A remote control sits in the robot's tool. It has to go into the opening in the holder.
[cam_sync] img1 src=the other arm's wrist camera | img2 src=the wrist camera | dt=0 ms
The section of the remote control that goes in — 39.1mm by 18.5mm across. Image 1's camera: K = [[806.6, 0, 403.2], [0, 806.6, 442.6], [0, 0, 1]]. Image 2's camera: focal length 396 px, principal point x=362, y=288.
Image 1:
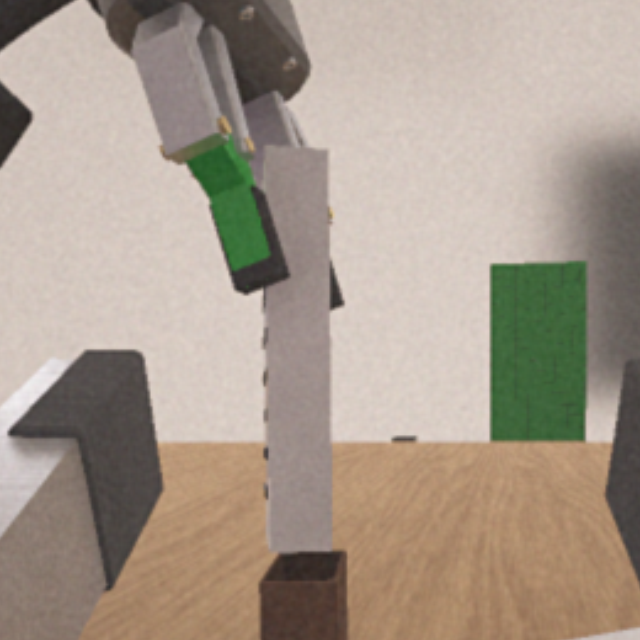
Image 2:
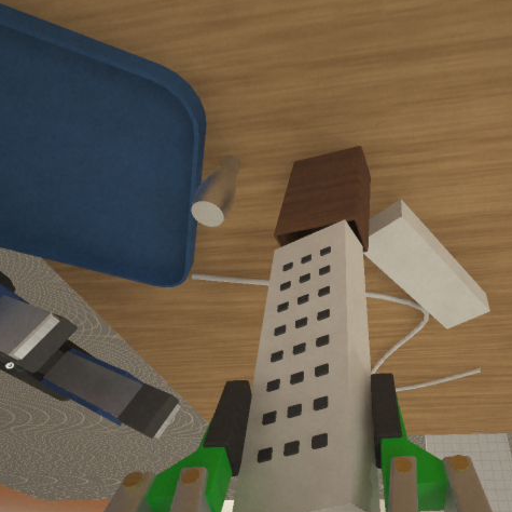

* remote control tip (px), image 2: x=318, y=248
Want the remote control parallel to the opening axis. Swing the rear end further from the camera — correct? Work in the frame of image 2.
yes
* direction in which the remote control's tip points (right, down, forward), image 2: [-0.04, -0.73, 0.68]
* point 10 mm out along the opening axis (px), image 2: x=319, y=256
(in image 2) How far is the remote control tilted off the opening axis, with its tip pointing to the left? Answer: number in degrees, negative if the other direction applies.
4
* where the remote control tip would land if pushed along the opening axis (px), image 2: x=320, y=239
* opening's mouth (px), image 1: x=306, y=564
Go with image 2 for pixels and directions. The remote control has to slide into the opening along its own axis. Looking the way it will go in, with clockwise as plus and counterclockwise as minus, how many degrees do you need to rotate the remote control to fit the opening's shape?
+11°
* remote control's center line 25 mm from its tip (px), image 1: x=296, y=465
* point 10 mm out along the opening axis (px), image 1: x=305, y=533
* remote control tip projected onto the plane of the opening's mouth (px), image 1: x=297, y=564
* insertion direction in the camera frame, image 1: [0.01, 1.00, 0.08]
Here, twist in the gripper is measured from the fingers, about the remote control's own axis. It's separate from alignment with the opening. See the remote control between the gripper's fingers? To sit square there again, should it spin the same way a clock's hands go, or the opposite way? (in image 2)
It should spin the same way as a clock's hands, by 25°.
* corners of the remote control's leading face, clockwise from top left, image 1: x=266, y=537, x=320, y=535, x=332, y=550, x=269, y=553
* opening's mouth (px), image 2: x=321, y=243
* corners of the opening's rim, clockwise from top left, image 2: x=276, y=235, x=354, y=220, x=365, y=250, x=292, y=263
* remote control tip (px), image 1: x=297, y=543
